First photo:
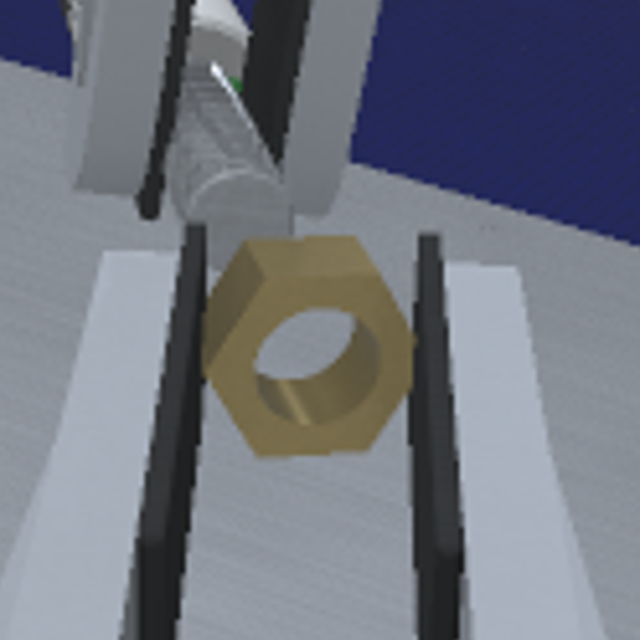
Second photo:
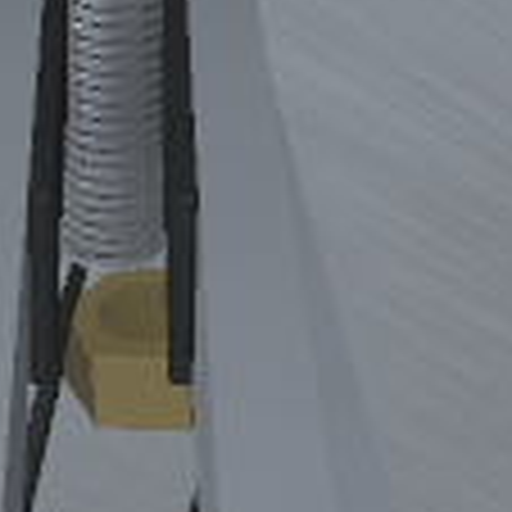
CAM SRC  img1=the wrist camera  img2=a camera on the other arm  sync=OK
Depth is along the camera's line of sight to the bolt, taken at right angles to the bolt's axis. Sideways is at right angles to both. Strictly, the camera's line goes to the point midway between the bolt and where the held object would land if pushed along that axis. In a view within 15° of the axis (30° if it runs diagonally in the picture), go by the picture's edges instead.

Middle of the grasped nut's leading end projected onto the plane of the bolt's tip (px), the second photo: [150, 221]
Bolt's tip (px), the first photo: [240, 224]
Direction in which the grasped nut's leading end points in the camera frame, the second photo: [-0.04, -0.90, -0.44]
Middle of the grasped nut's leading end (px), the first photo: [294, 323]
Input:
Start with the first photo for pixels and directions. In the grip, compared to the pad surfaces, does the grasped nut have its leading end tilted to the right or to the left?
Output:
Left
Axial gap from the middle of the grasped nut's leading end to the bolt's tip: 8.4 mm
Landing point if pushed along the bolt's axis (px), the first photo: [273, 278]
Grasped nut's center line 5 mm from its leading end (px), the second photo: [151, 362]
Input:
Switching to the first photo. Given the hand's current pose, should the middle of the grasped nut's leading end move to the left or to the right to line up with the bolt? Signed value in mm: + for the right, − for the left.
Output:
-0.6
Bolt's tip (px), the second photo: [113, 246]
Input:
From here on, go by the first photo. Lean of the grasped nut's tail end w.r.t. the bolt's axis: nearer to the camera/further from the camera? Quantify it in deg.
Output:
3 degrees further
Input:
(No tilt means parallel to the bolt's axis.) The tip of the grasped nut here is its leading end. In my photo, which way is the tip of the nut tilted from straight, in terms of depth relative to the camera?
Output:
Toward the camera
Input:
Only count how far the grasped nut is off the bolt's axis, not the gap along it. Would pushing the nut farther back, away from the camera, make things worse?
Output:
Yes
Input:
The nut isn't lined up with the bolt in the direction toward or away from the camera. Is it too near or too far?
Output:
Too far
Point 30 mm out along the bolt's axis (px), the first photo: [319, 403]
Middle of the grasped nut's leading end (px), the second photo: [149, 311]
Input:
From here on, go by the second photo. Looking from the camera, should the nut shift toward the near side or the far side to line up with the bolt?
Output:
Near side
